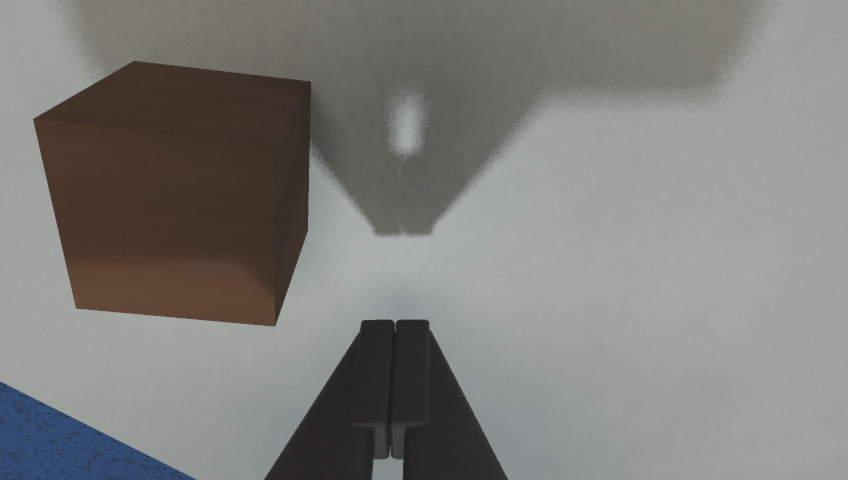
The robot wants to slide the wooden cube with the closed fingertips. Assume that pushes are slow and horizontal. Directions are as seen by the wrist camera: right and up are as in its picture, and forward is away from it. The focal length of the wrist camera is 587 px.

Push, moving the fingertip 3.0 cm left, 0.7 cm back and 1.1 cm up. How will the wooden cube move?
It slides, and turns clockwise by about 20° (seen from above).

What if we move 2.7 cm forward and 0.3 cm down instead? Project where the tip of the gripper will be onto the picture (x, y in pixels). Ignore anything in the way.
[400, 331]

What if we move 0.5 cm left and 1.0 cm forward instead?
[377, 327]

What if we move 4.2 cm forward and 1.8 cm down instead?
[403, 375]
